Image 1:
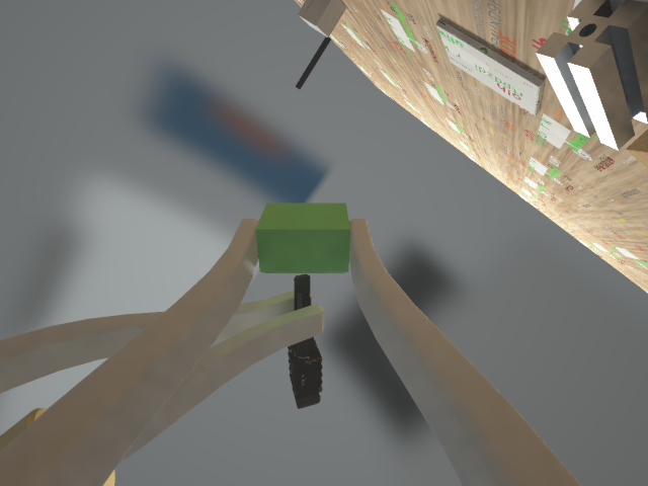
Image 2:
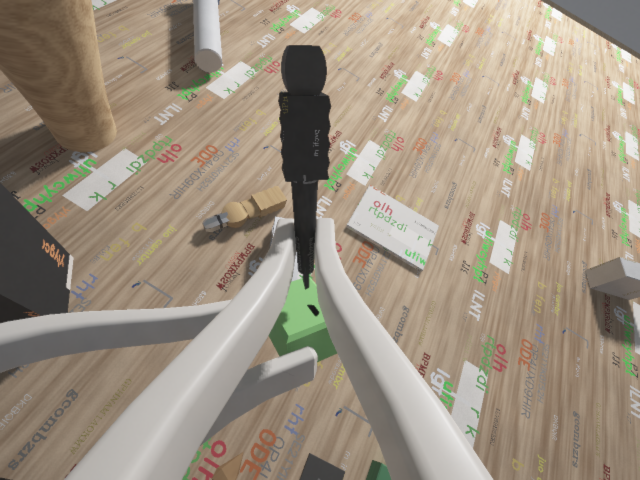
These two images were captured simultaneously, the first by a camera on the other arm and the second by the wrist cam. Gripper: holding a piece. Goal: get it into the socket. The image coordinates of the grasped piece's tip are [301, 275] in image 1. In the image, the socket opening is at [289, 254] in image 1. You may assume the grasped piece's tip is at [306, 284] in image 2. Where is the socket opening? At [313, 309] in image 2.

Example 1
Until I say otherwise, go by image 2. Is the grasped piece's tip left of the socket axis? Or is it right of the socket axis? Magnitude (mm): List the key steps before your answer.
Tip at [306, 284], socket at [313, 309]
Gap along the axis ≈ 8.6 mm
Pushed straight in, it lands at [306, 304]
Its miss has a component of 7.0 px left
Scale that way ≈ 2.9 px/mm
Offset = 7.0 / 2.9 = 2.4 mm
=> Left, 2.4 mm
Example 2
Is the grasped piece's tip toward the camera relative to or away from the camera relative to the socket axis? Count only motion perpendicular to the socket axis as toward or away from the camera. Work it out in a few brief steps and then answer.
Image 2: tip at [306, 284], socket at [313, 309]
Image 1: tip at [301, 275], socket at [289, 254]
Let g be the gap along the axis, d the offset away from image 2's camera, and s the offset to the right in image 2
s ≈ -2.4 mm
In image 2 it looks 8.4 mm out along the axis: 0.74 g + 0.67 d + 0.01 s = 8.4
In image 1 it looks 3.7 mm across the axis (right is positive): 0.95 d - 0.32 s = 3.7
Solving: g = 8.6 mm, d = 3.1 mm
=> Away
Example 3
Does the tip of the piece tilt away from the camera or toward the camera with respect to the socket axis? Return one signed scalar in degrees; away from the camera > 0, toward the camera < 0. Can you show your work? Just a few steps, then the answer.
If it were straight, the piece would be seen about 52° from end-on
It's seen about 53° from end-on
Its rear end leans 53 - 52 = 1° away from the camera, so its tip points toward the camera
=> -1
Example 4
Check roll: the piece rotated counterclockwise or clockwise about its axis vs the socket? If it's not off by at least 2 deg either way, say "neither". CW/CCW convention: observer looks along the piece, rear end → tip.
Clockwise
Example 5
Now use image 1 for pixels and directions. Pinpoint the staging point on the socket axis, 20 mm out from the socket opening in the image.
[292, 300]
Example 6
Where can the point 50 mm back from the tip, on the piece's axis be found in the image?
[305, 371]
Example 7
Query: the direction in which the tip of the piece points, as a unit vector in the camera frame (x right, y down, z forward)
[0.00, -0.88, -0.48]
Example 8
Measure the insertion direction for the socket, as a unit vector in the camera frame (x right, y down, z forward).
[0.00, -0.89, -0.46]
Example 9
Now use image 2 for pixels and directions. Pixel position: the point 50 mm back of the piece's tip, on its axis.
[303, 130]
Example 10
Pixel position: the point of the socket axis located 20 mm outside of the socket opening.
[312, 260]
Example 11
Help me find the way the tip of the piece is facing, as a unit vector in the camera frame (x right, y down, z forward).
[-0.01, 0.87, 0.49]
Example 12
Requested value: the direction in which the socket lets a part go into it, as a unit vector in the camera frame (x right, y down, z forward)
[0.01, 0.87, 0.50]
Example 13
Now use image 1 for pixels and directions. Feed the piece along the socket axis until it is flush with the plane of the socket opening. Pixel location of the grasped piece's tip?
[300, 255]
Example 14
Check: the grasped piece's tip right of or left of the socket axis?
Right
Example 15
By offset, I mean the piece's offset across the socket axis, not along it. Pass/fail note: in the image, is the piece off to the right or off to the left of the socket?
Off to the right
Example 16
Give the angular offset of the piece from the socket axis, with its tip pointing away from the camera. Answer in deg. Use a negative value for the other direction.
-1
